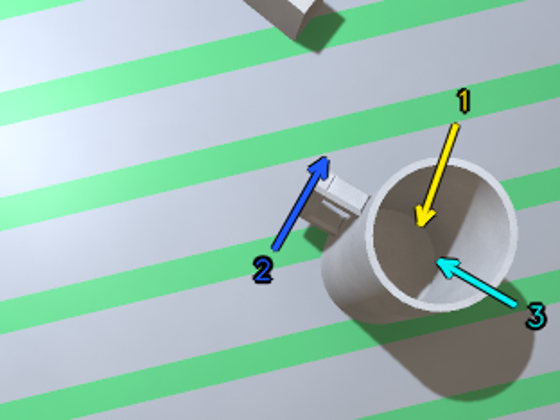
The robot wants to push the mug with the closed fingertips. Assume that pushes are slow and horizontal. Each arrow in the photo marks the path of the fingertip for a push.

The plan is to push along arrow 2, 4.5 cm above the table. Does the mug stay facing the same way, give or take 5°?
No.
